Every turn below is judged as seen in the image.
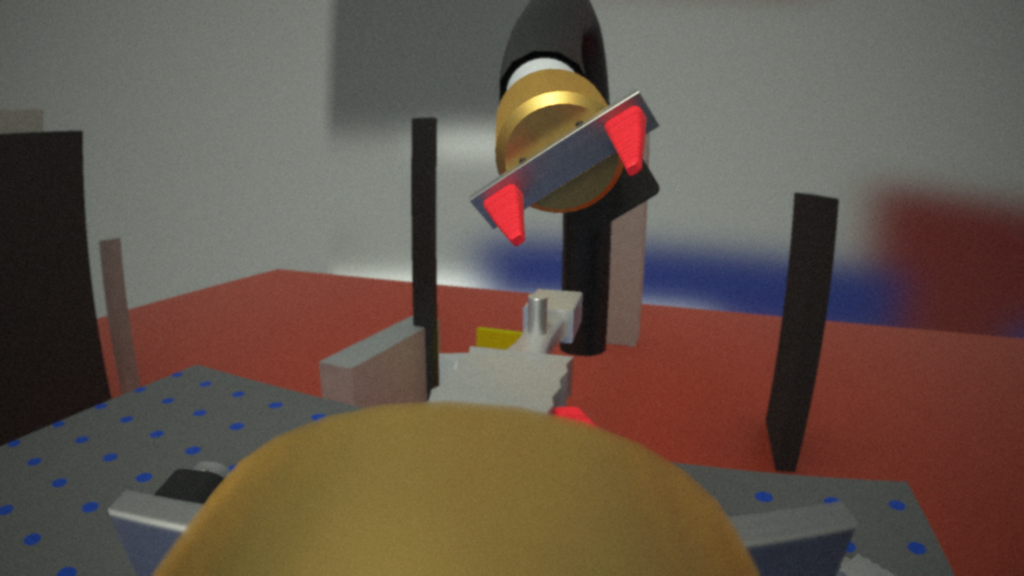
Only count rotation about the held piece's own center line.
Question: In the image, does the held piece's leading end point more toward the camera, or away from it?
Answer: away
